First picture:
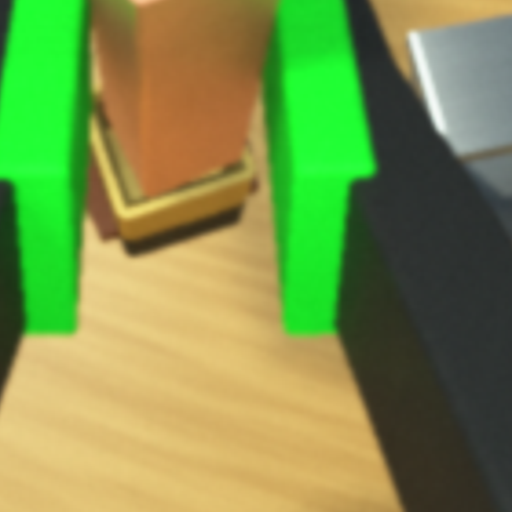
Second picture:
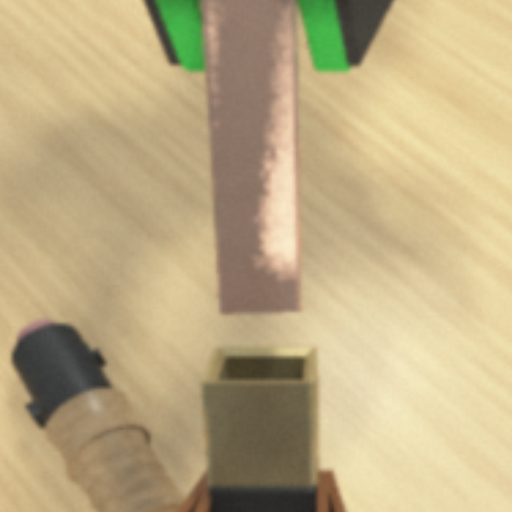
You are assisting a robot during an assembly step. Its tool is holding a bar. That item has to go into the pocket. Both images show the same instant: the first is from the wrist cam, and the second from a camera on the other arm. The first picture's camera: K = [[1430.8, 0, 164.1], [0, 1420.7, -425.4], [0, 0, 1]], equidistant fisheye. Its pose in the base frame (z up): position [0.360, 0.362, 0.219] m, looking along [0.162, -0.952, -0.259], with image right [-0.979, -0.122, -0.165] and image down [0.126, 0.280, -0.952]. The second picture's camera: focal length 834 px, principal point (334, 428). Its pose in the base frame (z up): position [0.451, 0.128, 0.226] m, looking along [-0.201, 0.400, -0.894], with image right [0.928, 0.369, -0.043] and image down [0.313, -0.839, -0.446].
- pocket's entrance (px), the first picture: (165, 133)
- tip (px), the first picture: (173, 131)
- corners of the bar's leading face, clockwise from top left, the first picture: (102, 105), (200, 64), (246, 156), (146, 200)
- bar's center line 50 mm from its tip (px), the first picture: (176, 23)
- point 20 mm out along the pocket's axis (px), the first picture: (165, 98)
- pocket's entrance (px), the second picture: (262, 363)
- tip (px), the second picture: (260, 302)
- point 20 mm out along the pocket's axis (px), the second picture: (258, 259)
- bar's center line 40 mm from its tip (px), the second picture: (251, 72)
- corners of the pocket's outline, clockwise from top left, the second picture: (225, 349), (305, 349), (302, 377), (215, 377)
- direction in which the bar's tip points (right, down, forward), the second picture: [0.00, 0.91, 0.40]
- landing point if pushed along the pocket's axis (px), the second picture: (262, 358)
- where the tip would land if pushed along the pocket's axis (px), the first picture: (173, 149)

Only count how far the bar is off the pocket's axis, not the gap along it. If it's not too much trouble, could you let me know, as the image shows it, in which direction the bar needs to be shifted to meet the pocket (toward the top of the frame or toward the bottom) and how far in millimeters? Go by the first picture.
Toward the top of the frame, 2 mm

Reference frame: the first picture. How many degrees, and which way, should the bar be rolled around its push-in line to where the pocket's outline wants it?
5.6° clockwise.

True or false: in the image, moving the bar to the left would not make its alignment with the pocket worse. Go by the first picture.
True

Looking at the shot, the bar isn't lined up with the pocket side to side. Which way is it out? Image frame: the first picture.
Right

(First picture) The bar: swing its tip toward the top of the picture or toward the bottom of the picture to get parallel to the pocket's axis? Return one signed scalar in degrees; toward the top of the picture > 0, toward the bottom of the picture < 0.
0.0

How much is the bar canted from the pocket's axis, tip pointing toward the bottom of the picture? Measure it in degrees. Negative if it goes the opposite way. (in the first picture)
0.0

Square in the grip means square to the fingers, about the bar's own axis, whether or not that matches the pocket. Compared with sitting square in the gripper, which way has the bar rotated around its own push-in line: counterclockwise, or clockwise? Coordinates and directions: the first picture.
It has rotated counterclockwise, by 24.4 degrees.

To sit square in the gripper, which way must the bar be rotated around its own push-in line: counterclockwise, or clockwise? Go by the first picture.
It must be rotated clockwise, by 24.4 degrees.
